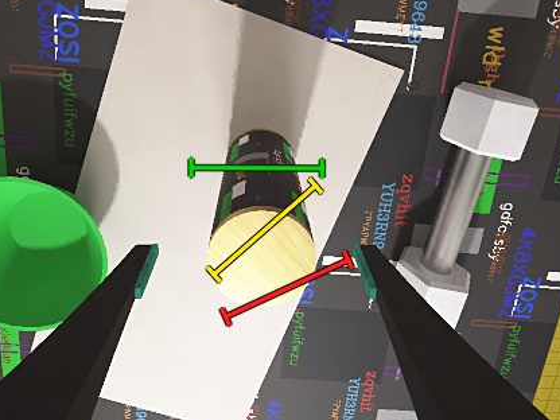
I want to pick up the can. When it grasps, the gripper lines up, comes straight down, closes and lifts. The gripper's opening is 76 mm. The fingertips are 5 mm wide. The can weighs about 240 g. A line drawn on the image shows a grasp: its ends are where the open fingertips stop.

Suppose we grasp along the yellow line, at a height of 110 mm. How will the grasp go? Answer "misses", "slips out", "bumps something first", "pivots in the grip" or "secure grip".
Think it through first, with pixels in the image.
Open fingertips: (213, 274) and (315, 185)
Way in: clear.
The fingers overlap it by 24 mm from their tips.
Width at the pads: 52 mm
Once gripped, the pads press on it head-on.
Weight: about 240 g
Center of mass: (260, 198), 2 mm horizontally from the middle of where it's gripped
The pads can hold that.
Answer: secure grip
